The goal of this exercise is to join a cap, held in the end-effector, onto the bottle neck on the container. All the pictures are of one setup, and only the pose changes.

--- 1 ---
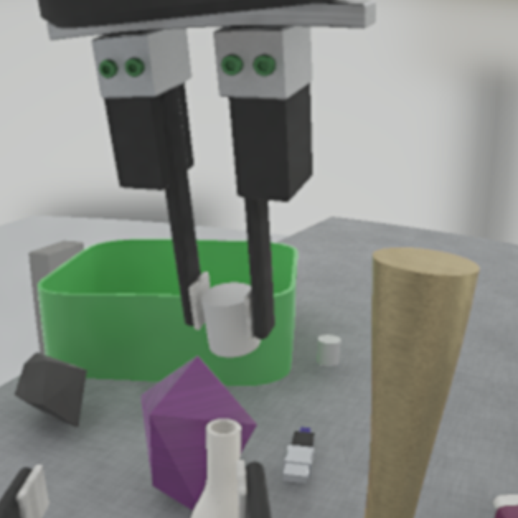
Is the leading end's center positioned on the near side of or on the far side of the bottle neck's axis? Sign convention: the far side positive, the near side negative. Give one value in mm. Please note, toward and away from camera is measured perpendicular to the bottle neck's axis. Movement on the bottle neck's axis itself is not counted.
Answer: 8

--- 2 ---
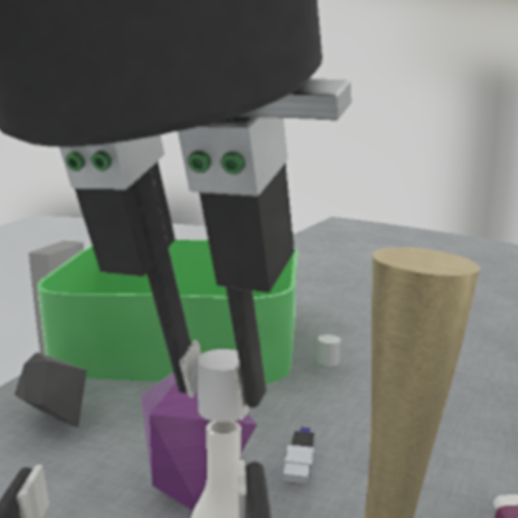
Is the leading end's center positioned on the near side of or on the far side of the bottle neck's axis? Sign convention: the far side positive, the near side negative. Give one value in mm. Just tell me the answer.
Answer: 0

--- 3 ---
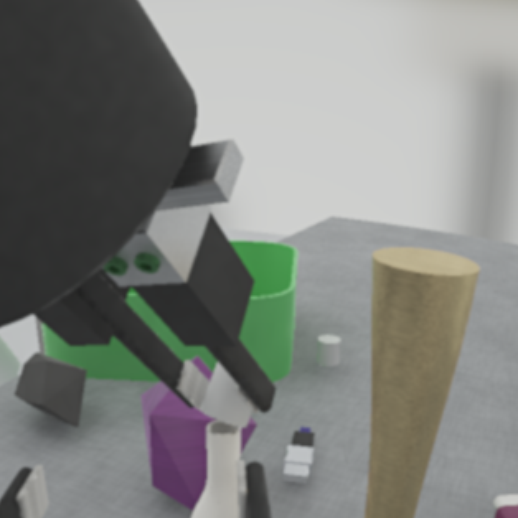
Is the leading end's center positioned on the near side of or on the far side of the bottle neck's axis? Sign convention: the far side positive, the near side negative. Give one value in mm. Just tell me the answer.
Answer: 0

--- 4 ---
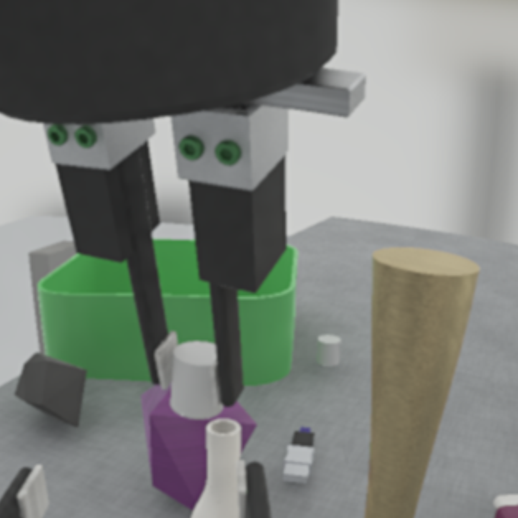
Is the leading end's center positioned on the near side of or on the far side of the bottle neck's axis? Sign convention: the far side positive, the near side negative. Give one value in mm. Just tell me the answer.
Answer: -8

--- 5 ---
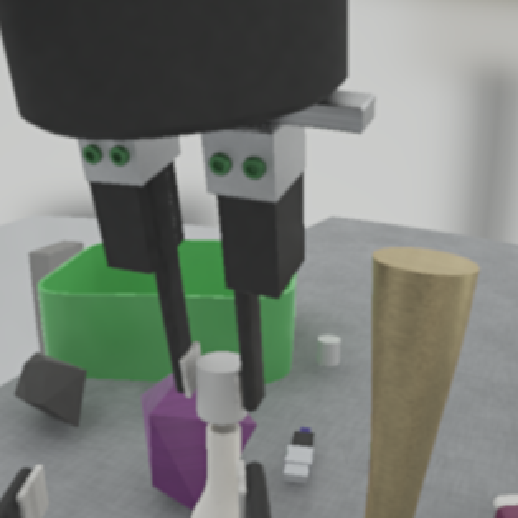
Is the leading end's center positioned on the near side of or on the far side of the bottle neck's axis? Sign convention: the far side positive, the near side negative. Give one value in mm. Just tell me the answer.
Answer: 0

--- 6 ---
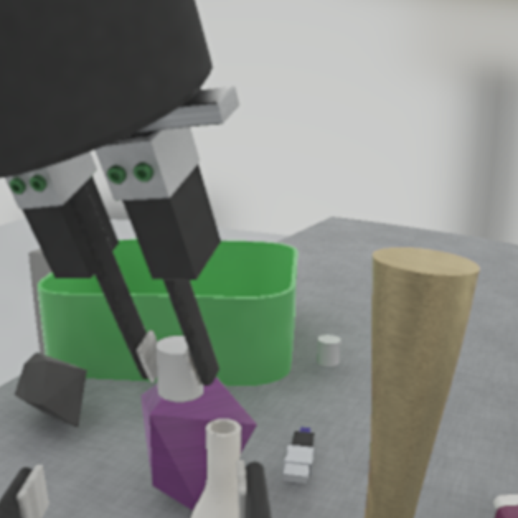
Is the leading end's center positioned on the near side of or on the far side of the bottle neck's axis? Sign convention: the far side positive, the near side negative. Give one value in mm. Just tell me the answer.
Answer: 22

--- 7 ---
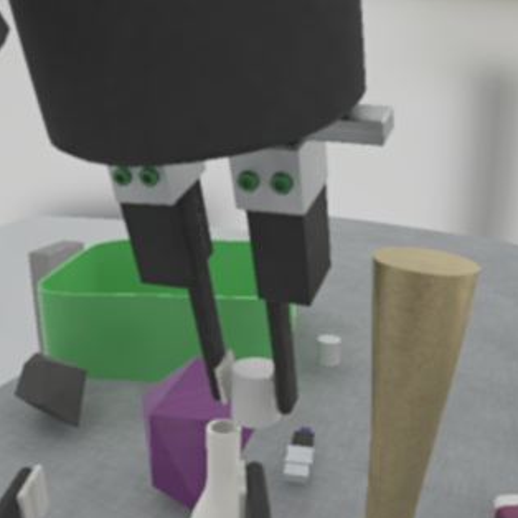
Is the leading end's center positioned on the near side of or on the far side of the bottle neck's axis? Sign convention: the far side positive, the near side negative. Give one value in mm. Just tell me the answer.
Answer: 5

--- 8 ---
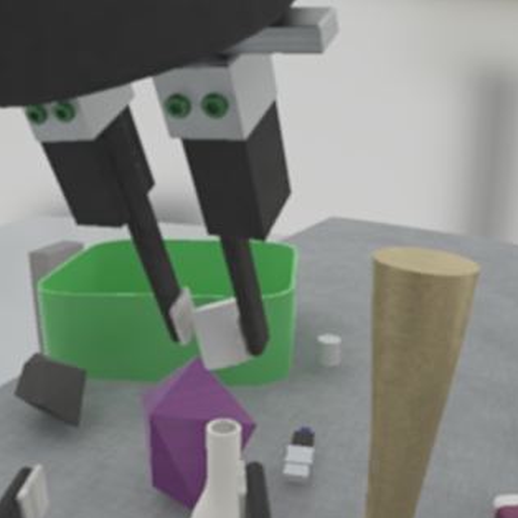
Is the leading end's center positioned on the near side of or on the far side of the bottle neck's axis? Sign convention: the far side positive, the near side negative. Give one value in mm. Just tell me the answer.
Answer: -4
